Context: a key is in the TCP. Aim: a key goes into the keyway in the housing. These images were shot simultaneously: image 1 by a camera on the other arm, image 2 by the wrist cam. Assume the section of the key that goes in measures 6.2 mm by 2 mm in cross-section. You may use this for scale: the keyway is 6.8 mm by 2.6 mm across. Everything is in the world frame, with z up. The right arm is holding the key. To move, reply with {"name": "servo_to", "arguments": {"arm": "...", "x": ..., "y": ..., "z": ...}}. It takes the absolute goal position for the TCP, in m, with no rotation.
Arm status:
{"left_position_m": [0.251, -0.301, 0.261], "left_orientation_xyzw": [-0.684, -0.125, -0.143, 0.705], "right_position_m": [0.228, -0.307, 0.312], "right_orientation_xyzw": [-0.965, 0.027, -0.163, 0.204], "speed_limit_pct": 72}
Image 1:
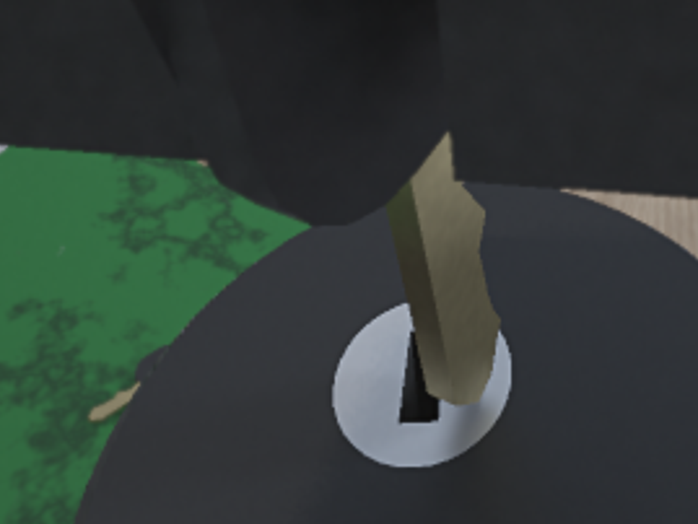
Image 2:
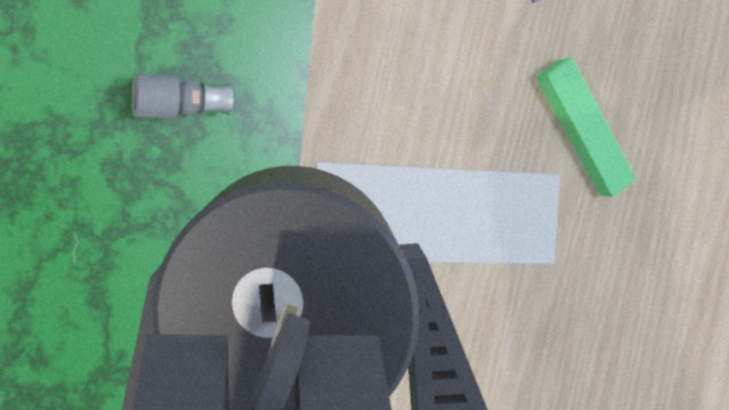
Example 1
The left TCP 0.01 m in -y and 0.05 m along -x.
{"name": "servo_to", "arguments": {"arm": "left", "x": 0.201, "y": -0.311, "z": 0.261}}
